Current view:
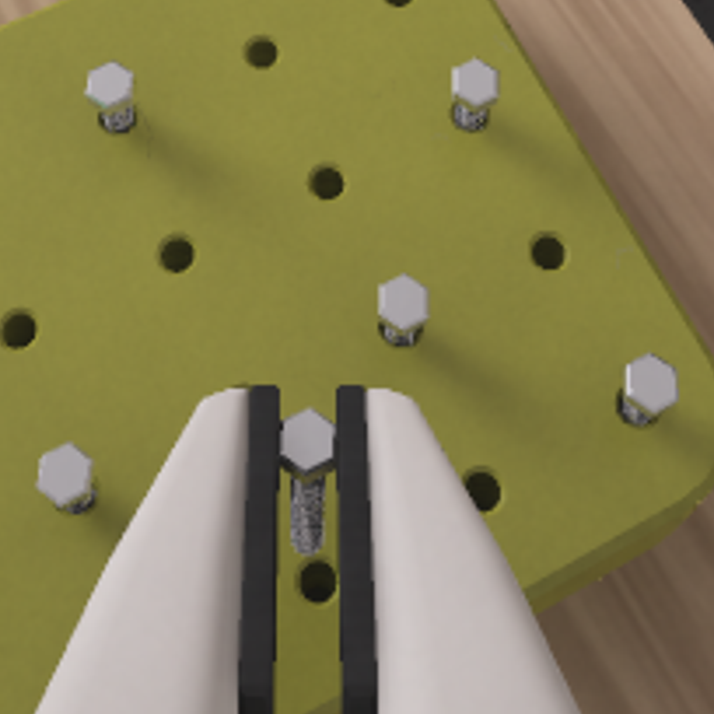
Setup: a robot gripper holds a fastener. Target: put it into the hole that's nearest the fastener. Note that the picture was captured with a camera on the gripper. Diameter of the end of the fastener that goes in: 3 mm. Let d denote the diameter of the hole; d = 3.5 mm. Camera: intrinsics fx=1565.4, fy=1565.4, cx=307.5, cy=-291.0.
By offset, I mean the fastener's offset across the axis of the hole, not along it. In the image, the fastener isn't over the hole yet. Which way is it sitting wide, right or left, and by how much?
Left, 0.9 mm

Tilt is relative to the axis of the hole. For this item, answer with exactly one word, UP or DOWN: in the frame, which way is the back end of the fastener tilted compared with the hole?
UP

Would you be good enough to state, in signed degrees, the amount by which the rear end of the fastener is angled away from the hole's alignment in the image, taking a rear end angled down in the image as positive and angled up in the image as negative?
-8°

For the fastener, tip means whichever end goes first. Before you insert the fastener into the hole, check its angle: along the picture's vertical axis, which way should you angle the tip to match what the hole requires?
Up

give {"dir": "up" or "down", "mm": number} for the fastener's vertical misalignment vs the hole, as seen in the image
{"dir": "up", "mm": 2.8}

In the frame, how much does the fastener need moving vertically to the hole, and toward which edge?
2.8 mm, toward the bottom edge

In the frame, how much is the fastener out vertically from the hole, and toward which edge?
2.8 mm, toward the top edge
